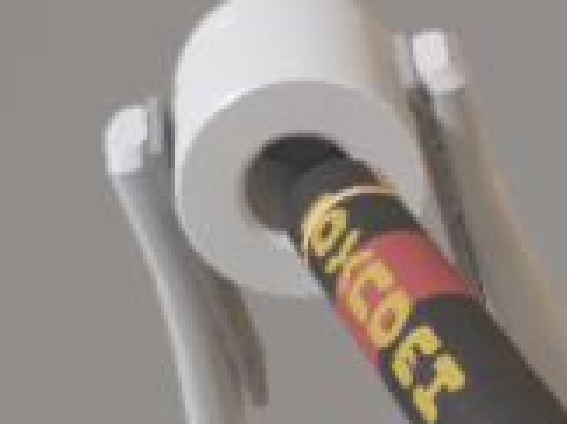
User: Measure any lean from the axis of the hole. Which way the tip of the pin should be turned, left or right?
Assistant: It should be turned to the right.
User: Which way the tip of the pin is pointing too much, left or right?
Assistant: It points too much to the left.
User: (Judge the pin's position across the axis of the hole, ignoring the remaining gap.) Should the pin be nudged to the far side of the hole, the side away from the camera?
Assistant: Yes
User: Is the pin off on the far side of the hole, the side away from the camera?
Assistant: No
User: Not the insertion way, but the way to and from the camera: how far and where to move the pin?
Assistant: 4 mm farther from the camera
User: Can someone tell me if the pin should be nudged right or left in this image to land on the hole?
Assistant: It should be nudged left.
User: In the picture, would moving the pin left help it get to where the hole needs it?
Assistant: Yes
